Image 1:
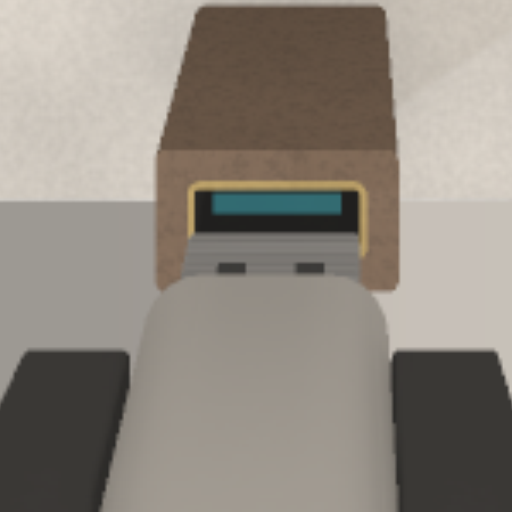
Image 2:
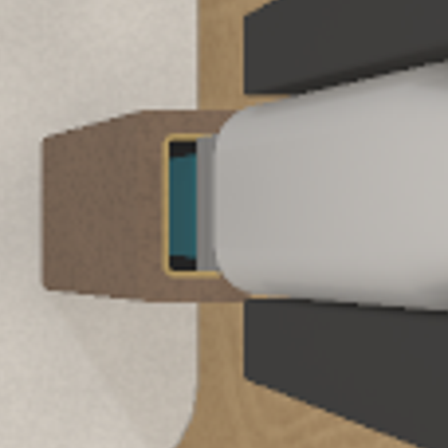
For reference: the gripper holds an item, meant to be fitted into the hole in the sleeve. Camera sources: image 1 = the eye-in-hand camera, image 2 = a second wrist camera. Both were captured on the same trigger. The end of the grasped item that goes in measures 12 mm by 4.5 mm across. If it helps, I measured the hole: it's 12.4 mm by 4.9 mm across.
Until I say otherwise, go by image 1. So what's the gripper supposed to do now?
It's lined up and straight, so guide it straight in.
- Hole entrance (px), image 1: (276, 220)
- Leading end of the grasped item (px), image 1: (274, 263)
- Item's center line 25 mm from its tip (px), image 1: (255, 474)
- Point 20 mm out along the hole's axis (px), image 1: (264, 362)
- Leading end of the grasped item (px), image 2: (219, 204)
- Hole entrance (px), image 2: (194, 205)
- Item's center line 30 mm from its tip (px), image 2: (387, 192)
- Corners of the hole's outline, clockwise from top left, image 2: (168, 139), (220, 139), (220, 271), (168, 271)
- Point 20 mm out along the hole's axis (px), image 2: (286, 199)
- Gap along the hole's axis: 0.007 m
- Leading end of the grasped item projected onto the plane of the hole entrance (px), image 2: (192, 206)
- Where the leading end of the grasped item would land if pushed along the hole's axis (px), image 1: (277, 222)
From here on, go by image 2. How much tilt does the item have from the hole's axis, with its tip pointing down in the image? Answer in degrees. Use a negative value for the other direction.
0
